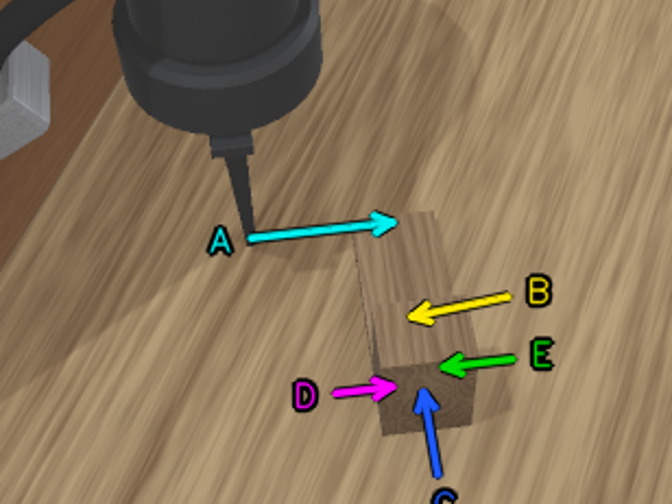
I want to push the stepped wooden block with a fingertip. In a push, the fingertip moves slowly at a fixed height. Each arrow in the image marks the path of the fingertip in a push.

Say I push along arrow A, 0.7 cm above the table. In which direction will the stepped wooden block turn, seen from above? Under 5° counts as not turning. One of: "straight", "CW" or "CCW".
CW
